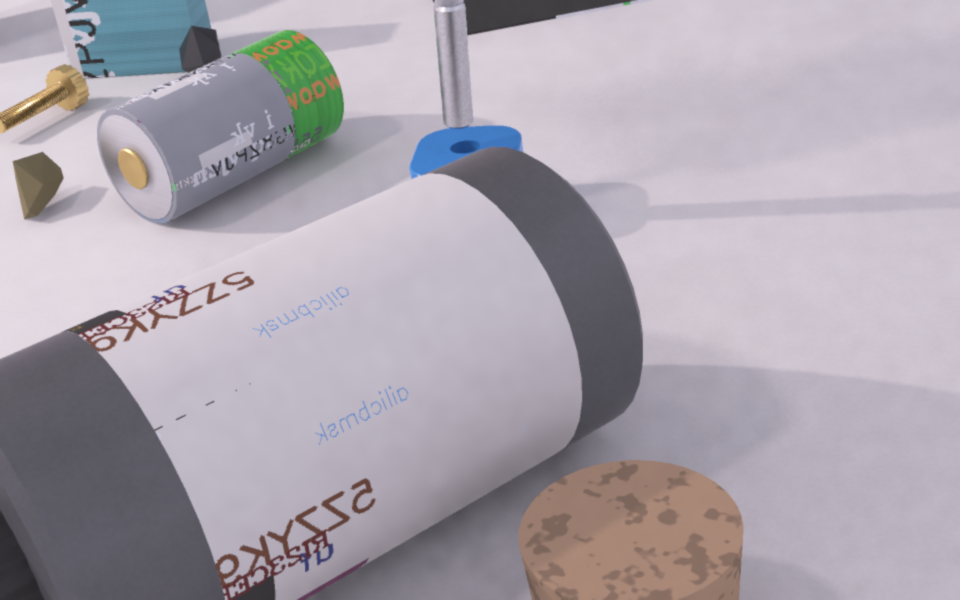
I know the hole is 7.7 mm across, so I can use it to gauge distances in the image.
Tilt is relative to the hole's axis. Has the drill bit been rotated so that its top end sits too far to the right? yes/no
yes

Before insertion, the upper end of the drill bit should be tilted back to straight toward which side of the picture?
Left

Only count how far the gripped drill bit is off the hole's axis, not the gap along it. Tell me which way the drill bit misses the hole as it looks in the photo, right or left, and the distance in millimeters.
Left, 1 millimeter

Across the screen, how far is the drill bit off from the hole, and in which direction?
1 mm to the left

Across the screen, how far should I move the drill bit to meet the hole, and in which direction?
1 mm to the right

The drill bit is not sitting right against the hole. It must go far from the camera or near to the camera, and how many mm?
Far from the camera, by 4 mm.
